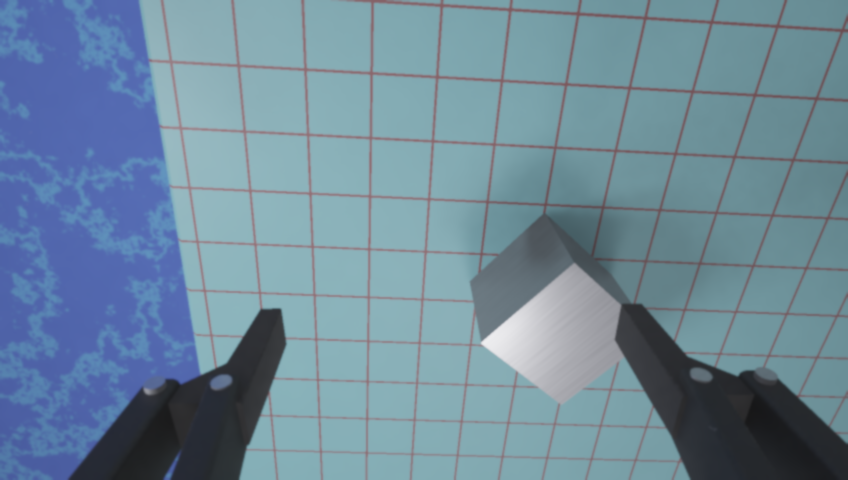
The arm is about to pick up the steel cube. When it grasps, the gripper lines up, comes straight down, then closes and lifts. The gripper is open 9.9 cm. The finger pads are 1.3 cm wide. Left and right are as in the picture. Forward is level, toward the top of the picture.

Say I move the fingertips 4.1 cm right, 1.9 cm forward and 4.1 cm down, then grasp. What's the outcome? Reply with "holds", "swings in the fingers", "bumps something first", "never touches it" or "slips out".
never touches it
